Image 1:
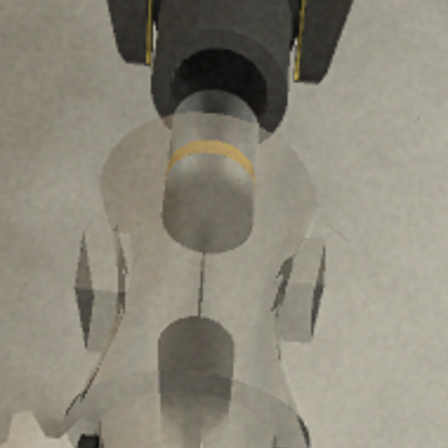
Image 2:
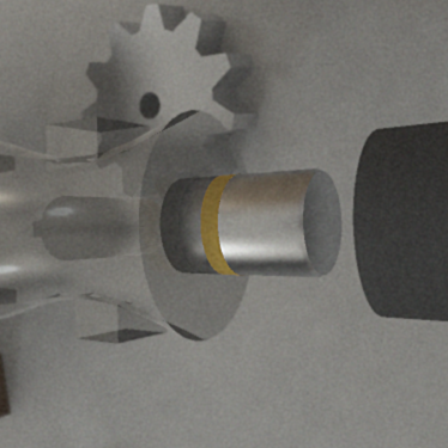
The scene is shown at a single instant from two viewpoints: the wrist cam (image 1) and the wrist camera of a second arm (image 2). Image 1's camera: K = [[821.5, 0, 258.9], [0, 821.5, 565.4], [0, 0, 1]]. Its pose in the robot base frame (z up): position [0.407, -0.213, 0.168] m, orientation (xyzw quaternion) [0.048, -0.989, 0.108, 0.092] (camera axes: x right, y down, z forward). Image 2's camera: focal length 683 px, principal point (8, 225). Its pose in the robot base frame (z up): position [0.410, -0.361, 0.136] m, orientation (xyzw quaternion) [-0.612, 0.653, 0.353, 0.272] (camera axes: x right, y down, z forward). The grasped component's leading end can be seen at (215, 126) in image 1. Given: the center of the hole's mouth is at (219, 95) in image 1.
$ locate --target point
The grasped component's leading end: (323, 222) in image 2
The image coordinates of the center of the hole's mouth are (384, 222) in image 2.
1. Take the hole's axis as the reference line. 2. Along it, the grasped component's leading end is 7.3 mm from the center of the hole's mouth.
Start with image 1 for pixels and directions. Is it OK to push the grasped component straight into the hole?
Yes. It's lined up and straight, so push it straight in.
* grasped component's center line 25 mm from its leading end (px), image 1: (205, 244)
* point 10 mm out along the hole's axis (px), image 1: (215, 138)
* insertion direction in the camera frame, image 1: [0.05, -0.93, 0.36]
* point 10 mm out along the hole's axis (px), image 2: (302, 224)
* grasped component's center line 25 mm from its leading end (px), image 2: (158, 226)
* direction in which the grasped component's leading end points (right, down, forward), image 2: [0.71, -0.02, -0.70]
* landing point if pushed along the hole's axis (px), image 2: (384, 221)
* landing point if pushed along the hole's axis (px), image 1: (218, 95)
